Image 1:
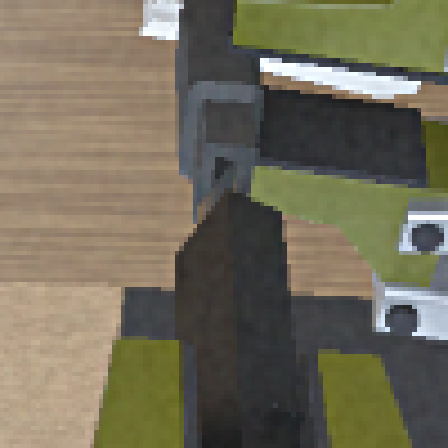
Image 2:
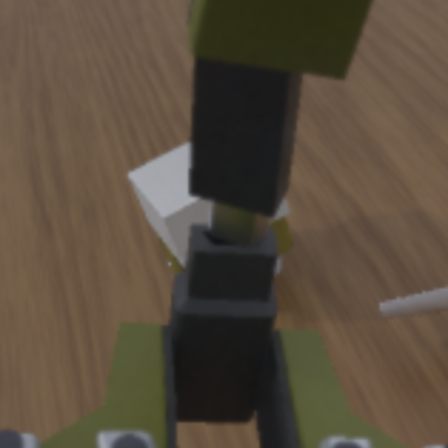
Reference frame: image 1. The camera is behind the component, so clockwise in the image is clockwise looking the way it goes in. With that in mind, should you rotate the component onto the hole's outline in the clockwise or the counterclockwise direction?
Rotate it in the counterclockwise direction.
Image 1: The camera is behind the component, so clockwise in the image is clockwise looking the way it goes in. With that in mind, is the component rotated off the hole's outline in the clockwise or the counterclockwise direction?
It's rotated off in the clockwise direction.
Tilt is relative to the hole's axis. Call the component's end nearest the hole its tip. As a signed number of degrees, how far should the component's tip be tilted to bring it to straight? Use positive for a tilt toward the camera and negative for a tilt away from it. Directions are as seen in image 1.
-3°
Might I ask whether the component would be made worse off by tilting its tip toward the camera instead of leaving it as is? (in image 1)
Yes
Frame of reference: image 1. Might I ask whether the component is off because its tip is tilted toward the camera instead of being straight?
Yes
